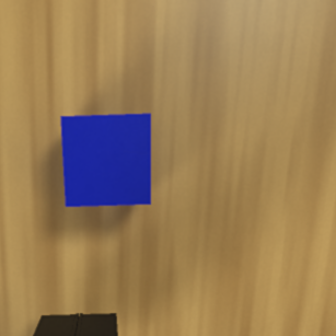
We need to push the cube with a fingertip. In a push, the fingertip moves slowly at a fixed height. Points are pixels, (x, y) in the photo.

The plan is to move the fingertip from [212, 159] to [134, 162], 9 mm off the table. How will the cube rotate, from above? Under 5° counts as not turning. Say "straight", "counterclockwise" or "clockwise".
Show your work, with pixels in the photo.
In the photo, it goes mostly left.
The center of mass is at [106, 161].
The push's line passes through the center of mass.
Pushing left, through the center of mass, slides it with almost no turn.
Answer: straight
